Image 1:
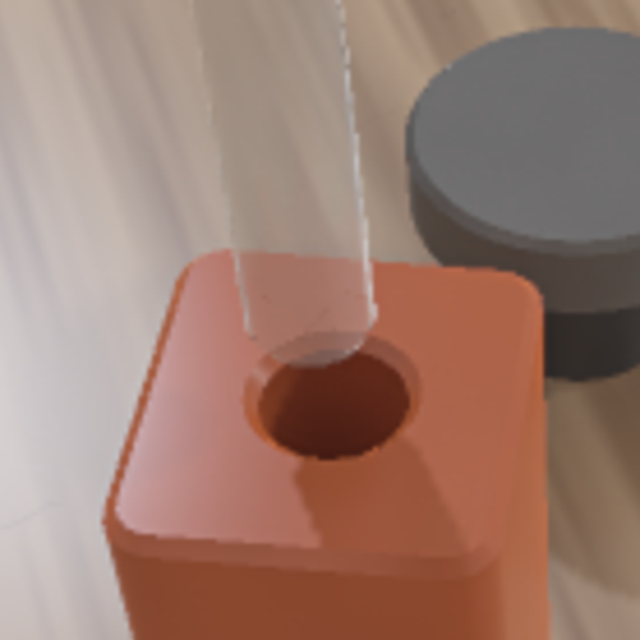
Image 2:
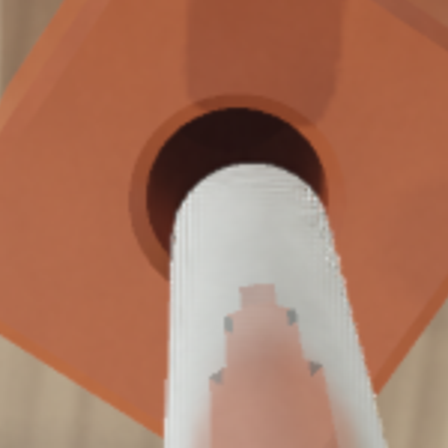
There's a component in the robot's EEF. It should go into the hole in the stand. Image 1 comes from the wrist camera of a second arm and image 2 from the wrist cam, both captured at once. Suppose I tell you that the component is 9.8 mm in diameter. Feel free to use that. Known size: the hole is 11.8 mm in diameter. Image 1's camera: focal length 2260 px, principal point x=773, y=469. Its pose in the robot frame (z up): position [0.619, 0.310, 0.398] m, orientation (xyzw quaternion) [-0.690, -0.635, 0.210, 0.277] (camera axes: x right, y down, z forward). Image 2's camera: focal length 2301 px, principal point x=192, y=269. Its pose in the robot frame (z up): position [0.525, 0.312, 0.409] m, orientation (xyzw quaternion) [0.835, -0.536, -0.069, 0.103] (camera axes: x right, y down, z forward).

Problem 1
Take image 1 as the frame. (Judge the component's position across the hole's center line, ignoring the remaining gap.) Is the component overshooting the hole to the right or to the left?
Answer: left

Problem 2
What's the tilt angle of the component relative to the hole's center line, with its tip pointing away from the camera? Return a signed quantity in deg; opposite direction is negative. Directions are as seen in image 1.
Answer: 0

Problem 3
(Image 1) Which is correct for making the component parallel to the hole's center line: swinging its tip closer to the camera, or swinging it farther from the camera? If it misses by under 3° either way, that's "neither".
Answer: neither

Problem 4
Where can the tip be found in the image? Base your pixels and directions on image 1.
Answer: x=311, y=324

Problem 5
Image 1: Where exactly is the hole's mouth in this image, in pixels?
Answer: x=332, y=394

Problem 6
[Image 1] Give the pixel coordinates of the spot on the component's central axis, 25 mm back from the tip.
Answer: x=275, y=69

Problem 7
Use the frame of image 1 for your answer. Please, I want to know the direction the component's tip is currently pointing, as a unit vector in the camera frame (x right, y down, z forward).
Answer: [-0.06, 0.65, 0.76]

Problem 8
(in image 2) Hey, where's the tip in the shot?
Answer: x=251, y=238

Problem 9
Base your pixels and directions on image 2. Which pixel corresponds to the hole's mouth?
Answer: x=237, y=201

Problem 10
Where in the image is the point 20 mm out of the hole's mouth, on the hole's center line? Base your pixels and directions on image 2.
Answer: x=242, y=278

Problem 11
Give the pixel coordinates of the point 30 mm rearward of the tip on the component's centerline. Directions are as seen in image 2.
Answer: x=266, y=380

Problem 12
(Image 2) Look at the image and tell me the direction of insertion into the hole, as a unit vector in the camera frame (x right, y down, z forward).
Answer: [0.00, -0.25, 0.97]

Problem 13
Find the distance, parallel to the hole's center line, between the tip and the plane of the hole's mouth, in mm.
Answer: 8 mm

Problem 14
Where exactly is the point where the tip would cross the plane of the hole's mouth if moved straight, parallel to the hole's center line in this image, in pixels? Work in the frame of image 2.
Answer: x=249, y=211

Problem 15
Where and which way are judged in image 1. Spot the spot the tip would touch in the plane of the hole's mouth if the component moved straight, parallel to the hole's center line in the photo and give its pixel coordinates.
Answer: x=320, y=392
